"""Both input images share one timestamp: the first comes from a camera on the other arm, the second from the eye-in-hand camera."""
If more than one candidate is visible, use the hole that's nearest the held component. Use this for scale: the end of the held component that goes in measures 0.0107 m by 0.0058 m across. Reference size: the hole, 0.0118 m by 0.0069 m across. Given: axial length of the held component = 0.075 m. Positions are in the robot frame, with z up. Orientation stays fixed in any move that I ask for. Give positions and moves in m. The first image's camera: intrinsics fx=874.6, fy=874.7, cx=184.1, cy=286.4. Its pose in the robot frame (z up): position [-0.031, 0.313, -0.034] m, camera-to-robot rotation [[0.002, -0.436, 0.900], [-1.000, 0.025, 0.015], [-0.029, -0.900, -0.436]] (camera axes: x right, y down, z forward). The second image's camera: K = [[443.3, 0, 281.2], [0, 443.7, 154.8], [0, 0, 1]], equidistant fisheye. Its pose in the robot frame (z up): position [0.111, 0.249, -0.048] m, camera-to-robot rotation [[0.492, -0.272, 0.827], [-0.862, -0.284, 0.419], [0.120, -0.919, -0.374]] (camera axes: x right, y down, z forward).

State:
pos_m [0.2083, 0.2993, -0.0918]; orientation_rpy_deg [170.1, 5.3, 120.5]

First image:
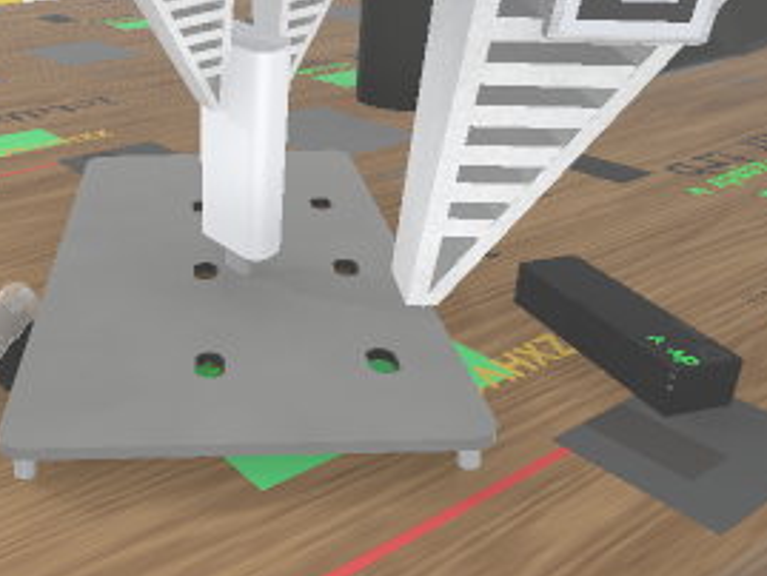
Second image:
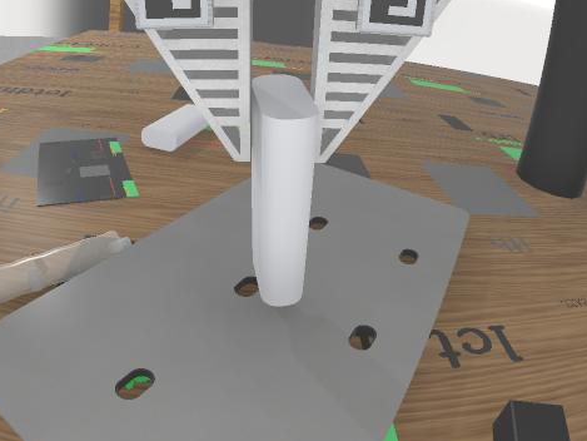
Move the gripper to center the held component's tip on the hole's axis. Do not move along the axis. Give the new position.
[0.2078, 0.3101, -0.0918]
